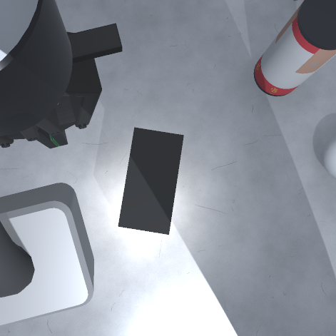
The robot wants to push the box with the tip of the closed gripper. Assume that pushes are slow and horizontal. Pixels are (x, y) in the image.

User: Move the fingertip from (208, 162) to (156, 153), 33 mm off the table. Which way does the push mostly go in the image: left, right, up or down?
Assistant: left

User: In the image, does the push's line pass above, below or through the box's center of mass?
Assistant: Above it

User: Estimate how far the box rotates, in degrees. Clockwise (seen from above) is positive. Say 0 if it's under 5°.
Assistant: -46
